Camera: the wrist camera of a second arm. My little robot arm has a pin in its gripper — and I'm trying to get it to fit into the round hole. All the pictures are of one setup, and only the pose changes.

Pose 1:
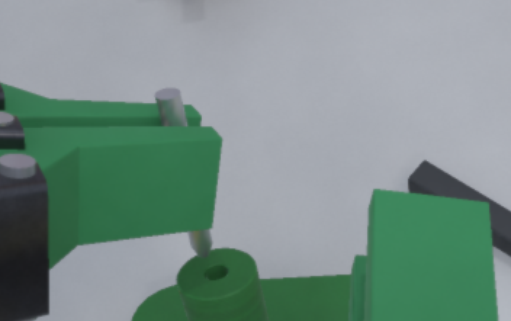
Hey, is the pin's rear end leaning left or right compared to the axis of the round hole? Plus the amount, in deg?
2° right
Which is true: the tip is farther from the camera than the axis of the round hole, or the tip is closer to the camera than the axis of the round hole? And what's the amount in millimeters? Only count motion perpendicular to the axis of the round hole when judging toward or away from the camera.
3.2 mm farther
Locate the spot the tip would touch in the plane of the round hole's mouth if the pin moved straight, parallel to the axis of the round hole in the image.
(206, 264)

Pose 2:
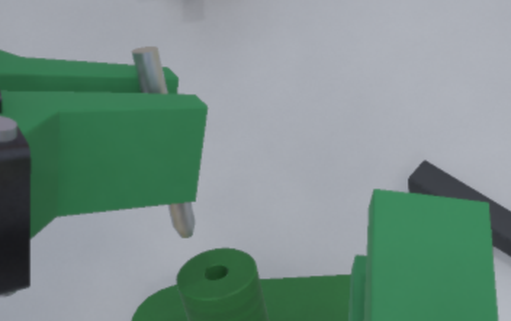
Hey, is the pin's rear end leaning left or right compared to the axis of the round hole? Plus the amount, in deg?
3° right
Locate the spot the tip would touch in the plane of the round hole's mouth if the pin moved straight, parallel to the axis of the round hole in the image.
(198, 275)

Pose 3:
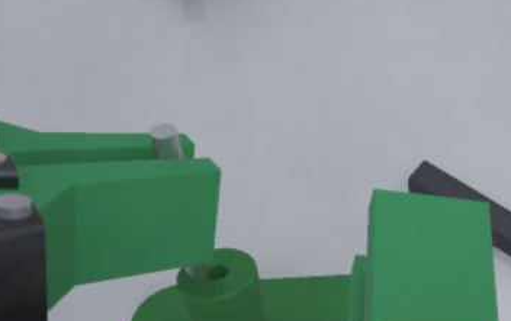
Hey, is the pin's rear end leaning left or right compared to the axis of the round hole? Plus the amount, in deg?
2° right
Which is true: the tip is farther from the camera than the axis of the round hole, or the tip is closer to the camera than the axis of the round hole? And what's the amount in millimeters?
0.9 mm closer
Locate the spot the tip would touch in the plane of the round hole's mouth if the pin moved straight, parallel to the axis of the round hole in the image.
(200, 278)

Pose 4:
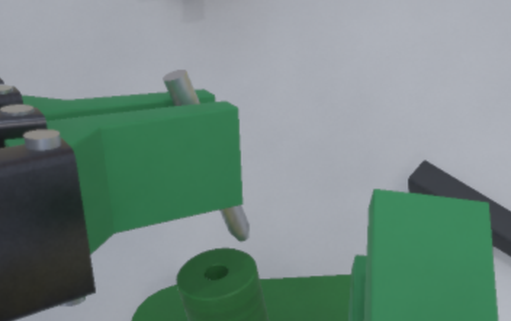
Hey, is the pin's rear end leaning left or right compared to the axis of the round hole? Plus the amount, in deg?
8° left
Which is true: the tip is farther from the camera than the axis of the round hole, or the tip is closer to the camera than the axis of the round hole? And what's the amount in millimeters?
2.2 mm farther
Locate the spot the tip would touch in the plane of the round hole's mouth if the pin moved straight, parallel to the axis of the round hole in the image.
(248, 257)

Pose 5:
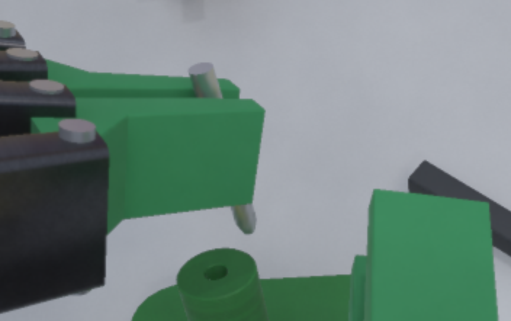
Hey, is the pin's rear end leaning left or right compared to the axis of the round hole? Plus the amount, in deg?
3° left
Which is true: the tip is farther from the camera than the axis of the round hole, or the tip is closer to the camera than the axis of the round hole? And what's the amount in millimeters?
2.3 mm farther
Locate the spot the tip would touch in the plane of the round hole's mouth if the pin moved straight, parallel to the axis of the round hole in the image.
(254, 255)

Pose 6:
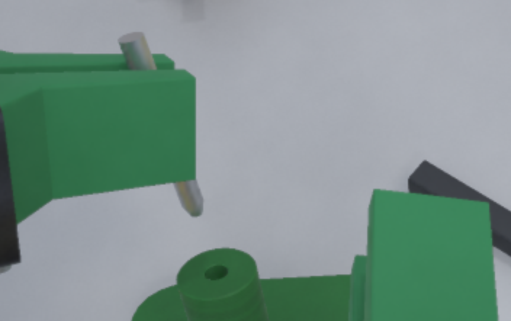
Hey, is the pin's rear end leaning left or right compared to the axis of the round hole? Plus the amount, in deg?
4° left
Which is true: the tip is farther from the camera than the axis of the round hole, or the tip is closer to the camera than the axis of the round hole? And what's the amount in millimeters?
2.8 mm farther
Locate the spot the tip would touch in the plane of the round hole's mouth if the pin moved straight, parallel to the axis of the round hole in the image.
(210, 264)

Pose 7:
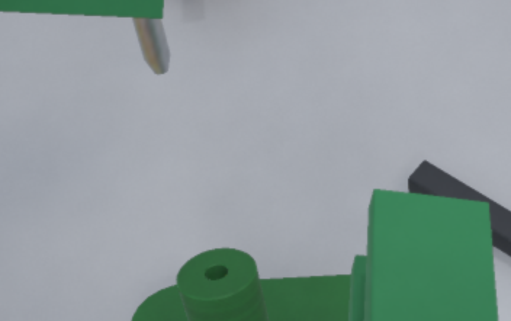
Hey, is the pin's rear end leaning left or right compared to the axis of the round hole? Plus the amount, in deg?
0°
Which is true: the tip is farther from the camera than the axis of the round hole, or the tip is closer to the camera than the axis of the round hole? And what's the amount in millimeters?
0.0 mm
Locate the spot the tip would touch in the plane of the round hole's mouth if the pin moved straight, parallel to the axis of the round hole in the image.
(216, 271)

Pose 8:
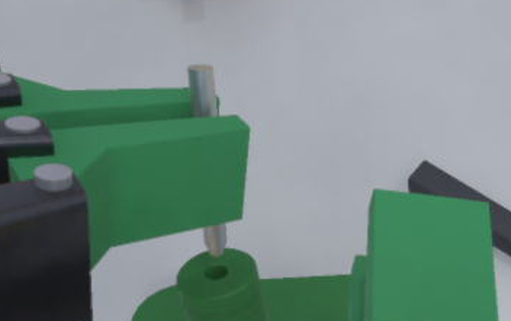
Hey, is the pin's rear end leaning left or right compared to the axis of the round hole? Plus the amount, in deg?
9° right
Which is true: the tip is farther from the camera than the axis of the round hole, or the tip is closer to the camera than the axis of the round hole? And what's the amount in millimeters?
3.9 mm closer
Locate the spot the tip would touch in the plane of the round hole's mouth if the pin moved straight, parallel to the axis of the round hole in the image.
(224, 282)
